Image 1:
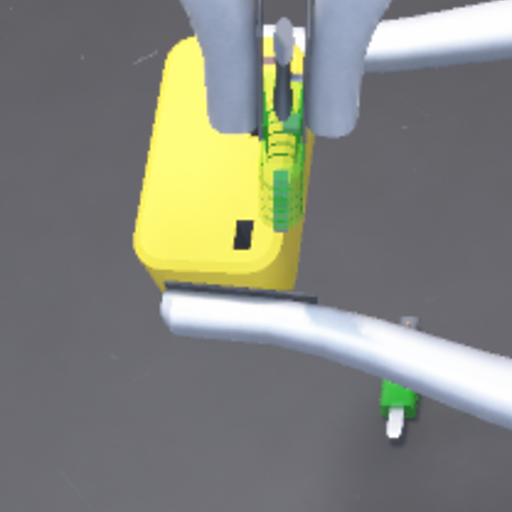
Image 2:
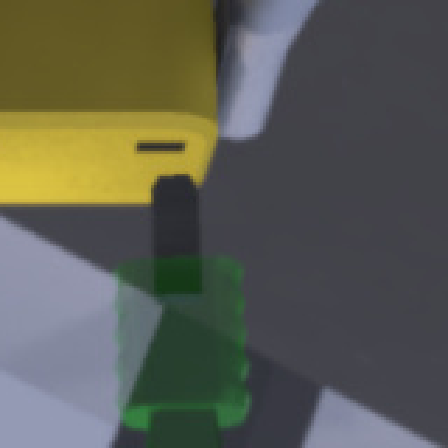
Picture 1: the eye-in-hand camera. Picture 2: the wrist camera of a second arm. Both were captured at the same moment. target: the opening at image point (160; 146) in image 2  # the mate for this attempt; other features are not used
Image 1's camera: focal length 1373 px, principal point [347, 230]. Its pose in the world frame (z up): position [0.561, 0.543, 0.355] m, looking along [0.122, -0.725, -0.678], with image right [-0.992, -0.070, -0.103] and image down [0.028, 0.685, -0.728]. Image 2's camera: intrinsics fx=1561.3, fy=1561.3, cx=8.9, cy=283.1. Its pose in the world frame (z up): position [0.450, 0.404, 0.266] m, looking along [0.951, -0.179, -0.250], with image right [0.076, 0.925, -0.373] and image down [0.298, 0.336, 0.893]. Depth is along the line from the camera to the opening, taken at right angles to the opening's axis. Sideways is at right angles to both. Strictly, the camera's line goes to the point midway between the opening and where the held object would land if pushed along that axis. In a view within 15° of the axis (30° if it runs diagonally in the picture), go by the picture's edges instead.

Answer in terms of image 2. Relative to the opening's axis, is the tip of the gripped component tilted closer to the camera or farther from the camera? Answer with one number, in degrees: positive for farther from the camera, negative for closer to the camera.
10
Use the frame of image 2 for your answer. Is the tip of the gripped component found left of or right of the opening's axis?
right
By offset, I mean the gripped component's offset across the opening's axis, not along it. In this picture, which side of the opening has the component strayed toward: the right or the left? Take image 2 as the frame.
It has strayed toward the right.
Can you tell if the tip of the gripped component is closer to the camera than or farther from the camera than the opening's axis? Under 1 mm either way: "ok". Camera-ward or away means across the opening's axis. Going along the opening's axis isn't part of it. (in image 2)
closer
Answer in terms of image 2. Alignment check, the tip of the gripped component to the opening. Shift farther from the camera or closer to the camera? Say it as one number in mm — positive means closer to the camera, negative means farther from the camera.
-7
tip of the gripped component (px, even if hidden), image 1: [280, 222]
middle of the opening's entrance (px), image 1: [243, 235]
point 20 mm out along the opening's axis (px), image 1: [217, 178]
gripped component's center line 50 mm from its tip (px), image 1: [283, 49]
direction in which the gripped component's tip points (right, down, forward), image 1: [-0.05, 0.42, 0.91]
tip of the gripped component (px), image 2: [174, 178]
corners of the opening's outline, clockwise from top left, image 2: [136, 141], [186, 141], [183, 152], [134, 152]
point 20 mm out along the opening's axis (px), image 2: [166, 327]
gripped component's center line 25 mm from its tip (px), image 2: [182, 407]
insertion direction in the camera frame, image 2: [0.00, -0.96, 0.30]
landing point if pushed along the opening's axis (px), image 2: [172, 119]
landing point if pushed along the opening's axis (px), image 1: [287, 239]
